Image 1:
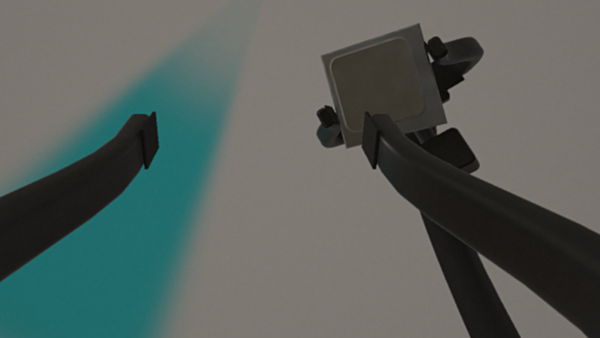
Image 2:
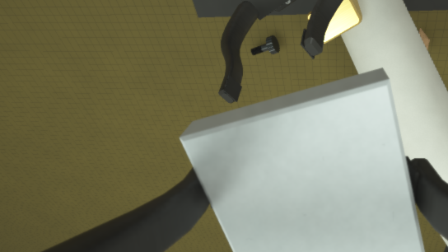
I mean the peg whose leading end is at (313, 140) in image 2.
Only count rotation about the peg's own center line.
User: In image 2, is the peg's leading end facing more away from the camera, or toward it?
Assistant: away
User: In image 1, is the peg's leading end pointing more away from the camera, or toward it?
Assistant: toward
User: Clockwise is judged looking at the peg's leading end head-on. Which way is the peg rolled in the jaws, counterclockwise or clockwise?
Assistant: clockwise
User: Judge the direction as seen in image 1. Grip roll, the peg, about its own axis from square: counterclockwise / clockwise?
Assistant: clockwise
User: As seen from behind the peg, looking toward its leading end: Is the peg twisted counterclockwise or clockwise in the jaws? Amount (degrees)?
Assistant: 16.2° counterclockwise
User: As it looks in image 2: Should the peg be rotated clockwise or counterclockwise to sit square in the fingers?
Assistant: clockwise
